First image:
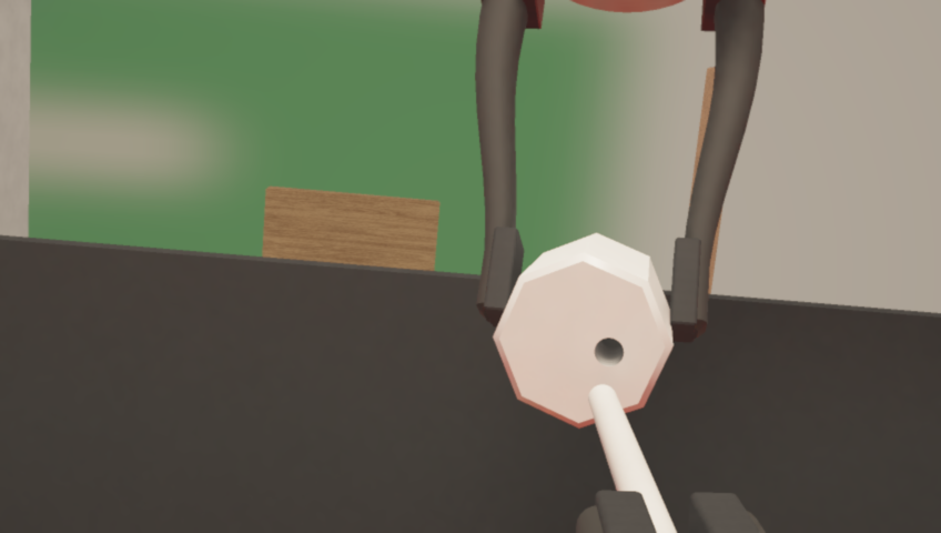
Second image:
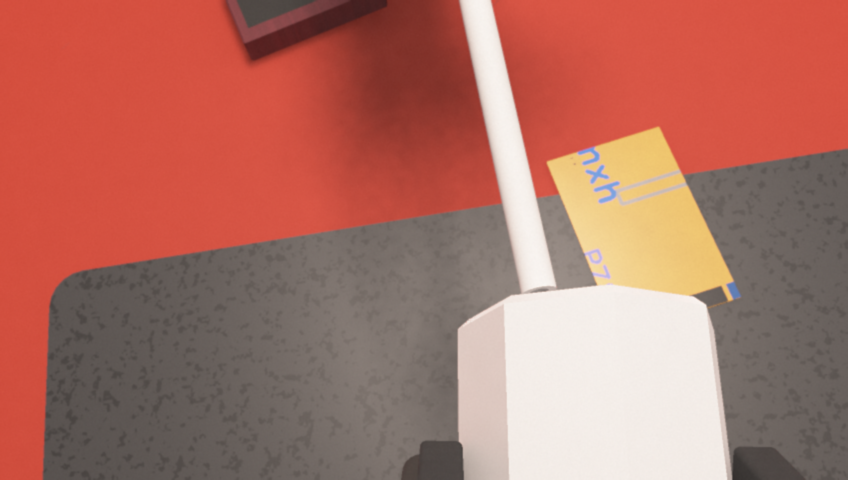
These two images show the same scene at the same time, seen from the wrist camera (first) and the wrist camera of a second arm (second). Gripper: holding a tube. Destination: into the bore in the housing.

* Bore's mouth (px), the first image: [609, 352]
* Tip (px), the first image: [602, 398]
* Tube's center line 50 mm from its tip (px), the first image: [634, 483]
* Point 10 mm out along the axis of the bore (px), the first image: [606, 362]
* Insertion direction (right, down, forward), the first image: [0.20, -0.13, 0.97]
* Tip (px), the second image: [539, 291]
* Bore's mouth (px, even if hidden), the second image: [543, 323]
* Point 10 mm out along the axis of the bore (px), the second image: [540, 265]
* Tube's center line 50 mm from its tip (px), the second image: [487, 55]
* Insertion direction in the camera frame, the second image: [-0.01, 0.93, -0.36]
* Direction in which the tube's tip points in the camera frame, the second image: [0.16, 0.92, -0.36]
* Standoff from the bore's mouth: 8.2 mm
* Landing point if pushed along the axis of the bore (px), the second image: [541, 336]
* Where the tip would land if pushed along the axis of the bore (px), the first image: [604, 389]

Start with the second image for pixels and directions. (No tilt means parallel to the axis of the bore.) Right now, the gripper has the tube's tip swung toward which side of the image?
Right

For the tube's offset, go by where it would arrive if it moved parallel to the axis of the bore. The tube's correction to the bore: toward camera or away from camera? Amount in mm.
Toward camera, 8.7 mm.

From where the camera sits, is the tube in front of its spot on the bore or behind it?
behind

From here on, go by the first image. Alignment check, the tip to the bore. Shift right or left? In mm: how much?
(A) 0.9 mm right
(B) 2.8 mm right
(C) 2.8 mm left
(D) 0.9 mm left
A

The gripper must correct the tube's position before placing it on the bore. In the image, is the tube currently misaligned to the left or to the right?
To the left
